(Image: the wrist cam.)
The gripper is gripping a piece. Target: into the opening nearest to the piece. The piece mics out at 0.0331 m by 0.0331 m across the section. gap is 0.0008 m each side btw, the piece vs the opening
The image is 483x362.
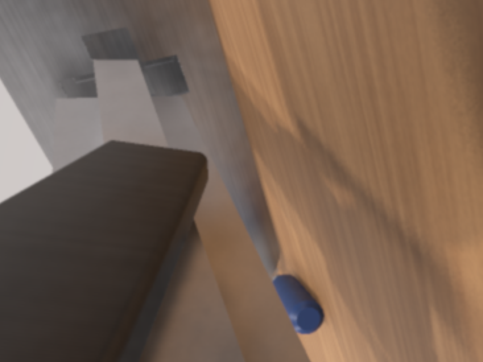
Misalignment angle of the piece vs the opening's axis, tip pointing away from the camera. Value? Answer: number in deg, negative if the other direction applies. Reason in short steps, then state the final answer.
If it were straight, the piece would be seen about 22° from end-on
It's seen about 20° from end-on
Its back end leans 22 - 20 = 2° closer to the camera, so its tip points farther from the camera
Answer: 2
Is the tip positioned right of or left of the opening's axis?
left
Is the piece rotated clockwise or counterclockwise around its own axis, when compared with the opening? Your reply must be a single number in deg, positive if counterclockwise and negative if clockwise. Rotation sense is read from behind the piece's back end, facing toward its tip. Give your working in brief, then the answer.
Across its tip, its midline runs from (62, 116) to (180, 112)
Matched to the opening, that would run from (67, 129) to (177, 101)
So it's rolled about 14° clockwise
Answer: -14
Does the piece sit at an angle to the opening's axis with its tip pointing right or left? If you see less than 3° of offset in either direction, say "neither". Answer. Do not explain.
neither
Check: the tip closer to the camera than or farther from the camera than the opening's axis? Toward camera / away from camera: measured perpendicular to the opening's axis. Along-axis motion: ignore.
farther
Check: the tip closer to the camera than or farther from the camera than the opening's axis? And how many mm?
farther, 4.5 mm
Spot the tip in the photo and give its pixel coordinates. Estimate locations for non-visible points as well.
(124, 114)
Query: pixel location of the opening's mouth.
(128, 86)
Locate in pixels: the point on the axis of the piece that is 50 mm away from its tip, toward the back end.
(140, 187)
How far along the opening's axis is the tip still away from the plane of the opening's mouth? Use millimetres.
11.1 mm
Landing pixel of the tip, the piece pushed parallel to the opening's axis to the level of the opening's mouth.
(121, 101)
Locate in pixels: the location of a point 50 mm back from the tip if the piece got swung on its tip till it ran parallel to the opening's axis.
(143, 194)
